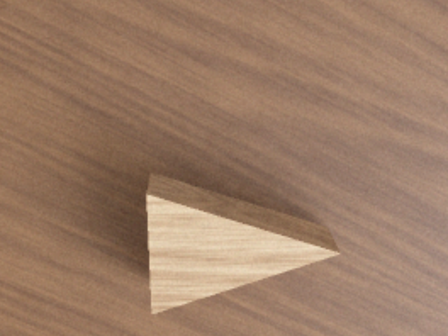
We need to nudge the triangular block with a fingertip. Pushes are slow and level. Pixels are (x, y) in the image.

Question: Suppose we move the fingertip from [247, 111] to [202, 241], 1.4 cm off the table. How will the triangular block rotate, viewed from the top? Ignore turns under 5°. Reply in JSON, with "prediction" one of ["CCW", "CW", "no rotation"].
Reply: {"prediction": "CCW"}
